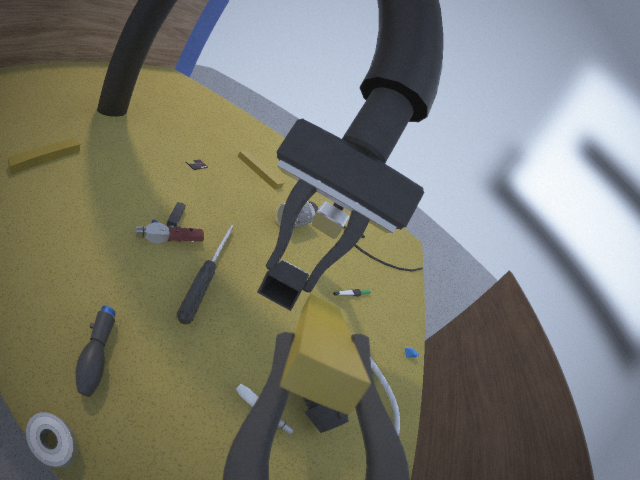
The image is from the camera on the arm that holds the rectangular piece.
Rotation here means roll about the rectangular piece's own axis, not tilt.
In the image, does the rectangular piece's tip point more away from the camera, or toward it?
Away

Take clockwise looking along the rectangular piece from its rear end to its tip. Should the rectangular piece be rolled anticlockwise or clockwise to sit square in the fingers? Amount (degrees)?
26° anticlockwise

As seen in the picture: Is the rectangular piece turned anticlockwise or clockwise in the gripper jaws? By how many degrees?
26° clockwise

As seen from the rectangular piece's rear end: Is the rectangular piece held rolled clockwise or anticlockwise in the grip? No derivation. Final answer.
Clockwise

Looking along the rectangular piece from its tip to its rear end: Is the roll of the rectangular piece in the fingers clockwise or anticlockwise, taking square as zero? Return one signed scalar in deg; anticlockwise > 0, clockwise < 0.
26
